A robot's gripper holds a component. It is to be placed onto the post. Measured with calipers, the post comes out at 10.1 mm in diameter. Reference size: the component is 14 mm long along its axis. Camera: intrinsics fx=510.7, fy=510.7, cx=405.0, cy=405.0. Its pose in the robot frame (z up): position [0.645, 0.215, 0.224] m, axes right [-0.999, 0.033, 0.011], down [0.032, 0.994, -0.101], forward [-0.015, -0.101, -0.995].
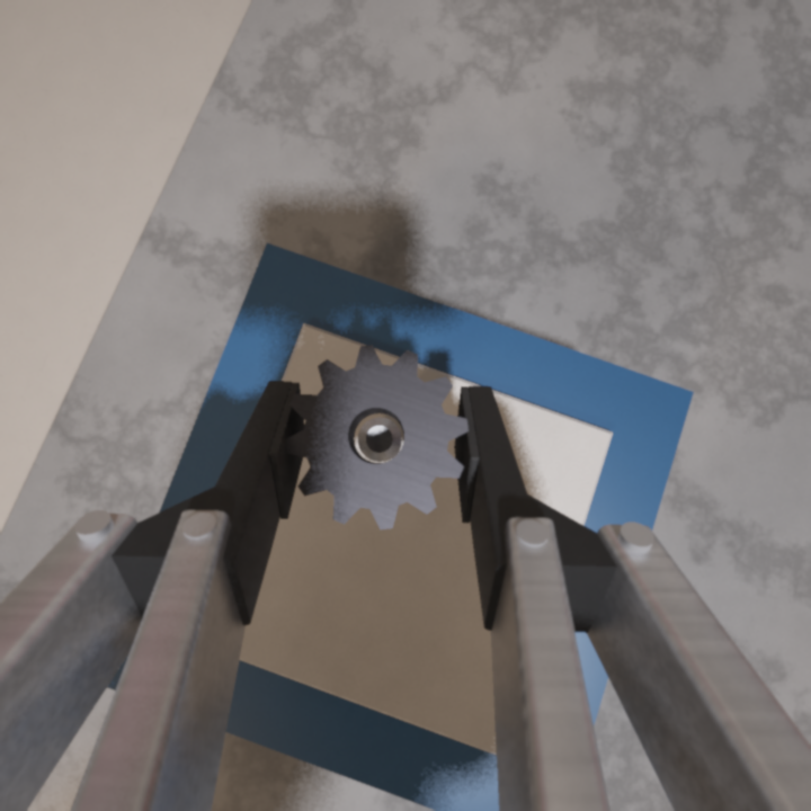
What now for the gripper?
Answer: It's lined up and straight, so guide it straight on.

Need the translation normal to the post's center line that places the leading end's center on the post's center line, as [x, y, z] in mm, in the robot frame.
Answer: [0.2, 0.0, 0.0]

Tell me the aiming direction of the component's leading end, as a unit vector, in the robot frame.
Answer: [0.00, 0.00, -1.00]

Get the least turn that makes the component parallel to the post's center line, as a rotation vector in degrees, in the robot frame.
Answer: [0, 0, 0]
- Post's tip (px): [379, 439]
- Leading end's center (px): [379, 438]
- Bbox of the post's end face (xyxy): [365, 425, 392, 452]
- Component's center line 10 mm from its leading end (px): [377, 436]
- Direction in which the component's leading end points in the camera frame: [-0.01, 0.10, 1.00]
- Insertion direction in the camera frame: [-0.01, 0.10, 0.99]
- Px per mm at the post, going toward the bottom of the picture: 4.5
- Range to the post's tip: 11.5 cm
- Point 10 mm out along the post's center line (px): [377, 437]

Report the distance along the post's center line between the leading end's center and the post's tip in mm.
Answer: Can't tell exactly when looking along the axis: about 2 to 15 mm. A side view would help.
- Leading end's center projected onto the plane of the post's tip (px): [380, 439]
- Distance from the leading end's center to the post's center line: 0.2 mm
